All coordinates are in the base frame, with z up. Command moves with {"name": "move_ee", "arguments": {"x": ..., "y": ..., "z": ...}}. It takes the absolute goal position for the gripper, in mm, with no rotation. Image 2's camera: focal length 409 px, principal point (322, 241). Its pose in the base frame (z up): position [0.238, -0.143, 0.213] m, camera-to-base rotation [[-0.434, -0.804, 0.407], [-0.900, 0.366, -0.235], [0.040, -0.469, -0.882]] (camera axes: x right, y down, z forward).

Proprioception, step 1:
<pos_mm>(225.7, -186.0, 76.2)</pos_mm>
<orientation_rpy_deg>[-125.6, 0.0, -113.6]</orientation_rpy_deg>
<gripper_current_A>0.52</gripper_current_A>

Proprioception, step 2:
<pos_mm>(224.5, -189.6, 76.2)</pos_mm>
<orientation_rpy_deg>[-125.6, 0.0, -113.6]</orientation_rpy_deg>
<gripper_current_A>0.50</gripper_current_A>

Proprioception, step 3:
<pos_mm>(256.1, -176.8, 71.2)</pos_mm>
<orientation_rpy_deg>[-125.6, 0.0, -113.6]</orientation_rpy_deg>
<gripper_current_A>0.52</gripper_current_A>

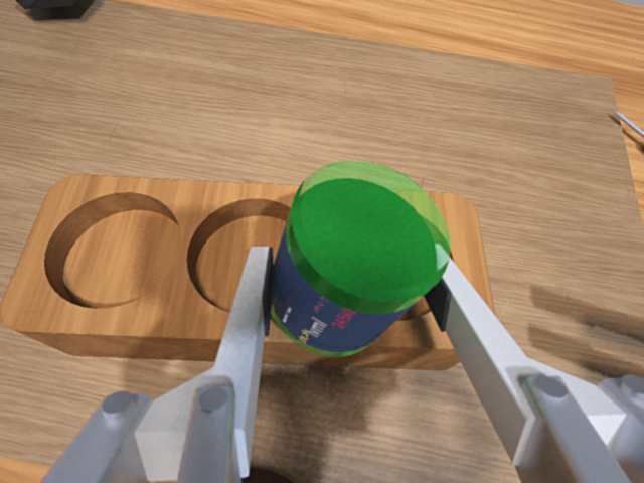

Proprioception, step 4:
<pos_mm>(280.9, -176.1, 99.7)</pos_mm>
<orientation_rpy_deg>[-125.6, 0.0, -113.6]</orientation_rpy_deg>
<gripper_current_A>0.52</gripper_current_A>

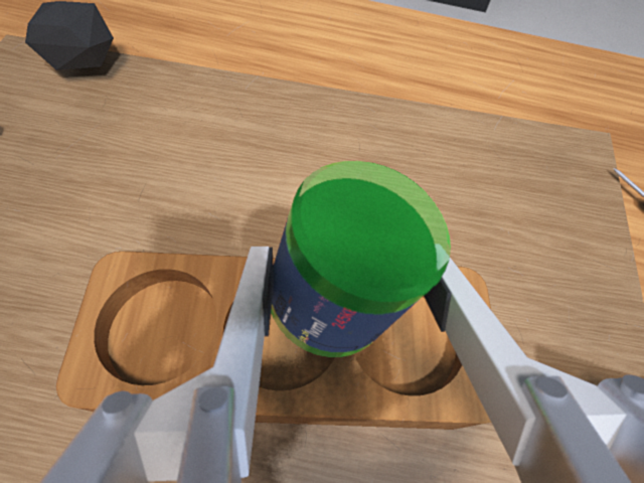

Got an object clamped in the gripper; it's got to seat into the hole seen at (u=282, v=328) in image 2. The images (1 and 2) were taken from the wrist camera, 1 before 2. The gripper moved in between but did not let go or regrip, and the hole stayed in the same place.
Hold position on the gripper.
{"name": "move_ee", "arguments": {"x": 280.9, "y": -176.1, "z": 99.7}}
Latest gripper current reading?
0.52 A
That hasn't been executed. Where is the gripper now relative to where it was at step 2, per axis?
(56.4, 13.5, 23.5)
